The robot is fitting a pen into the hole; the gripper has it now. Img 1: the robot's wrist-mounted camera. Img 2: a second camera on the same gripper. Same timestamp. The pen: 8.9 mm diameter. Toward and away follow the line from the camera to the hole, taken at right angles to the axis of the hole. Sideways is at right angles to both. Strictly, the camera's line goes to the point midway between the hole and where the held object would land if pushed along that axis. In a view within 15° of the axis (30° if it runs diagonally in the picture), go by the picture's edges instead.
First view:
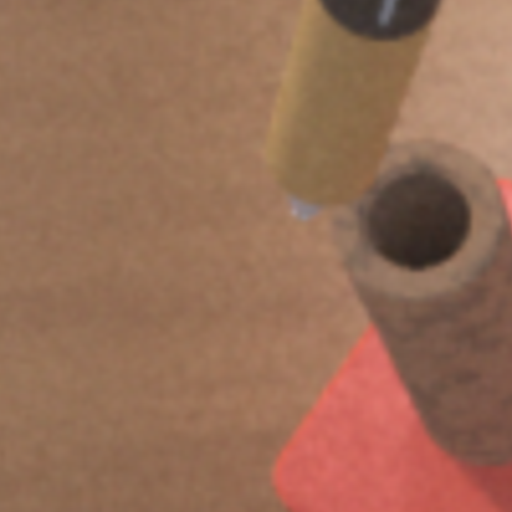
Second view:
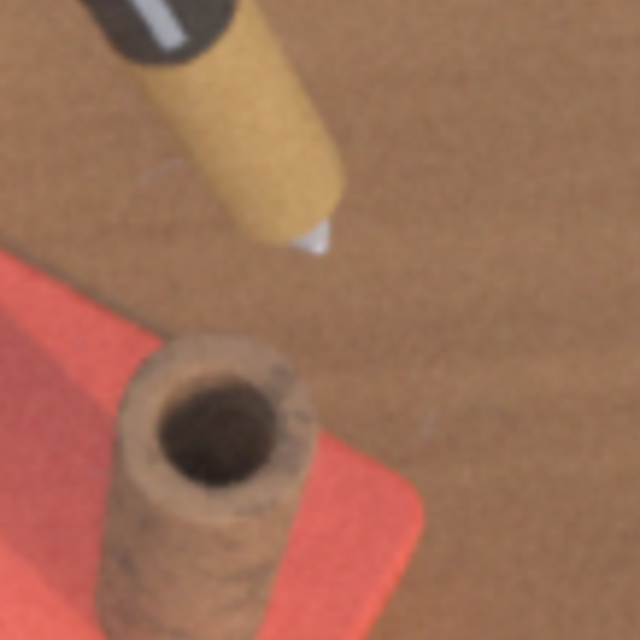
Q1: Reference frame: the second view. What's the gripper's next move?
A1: Tilt the pen's tail end 17.3° right and 5.1° to the far side, pivoting on its lower end. Shift the pen 4.3 mm left and 8.6 mm to the near side. Then guide it straight in.

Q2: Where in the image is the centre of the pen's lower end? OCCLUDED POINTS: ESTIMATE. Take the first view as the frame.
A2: [302, 215]

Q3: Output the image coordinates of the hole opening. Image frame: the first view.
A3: [417, 217]

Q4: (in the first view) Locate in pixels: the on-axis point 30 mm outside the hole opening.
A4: [358, 74]

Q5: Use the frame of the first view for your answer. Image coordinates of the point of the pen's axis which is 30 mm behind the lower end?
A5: [352, 61]

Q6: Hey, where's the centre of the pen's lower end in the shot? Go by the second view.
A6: [319, 246]

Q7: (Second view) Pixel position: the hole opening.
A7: [217, 425]

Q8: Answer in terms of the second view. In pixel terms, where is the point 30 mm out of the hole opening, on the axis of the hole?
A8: [247, 284]

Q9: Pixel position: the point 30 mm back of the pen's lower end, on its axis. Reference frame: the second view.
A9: [219, 84]

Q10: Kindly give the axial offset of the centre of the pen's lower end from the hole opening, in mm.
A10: 18.6 mm

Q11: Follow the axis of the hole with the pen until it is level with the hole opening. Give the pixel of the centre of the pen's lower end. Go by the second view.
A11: [295, 336]

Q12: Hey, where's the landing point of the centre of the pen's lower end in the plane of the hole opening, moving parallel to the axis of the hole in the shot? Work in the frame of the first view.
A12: [344, 294]
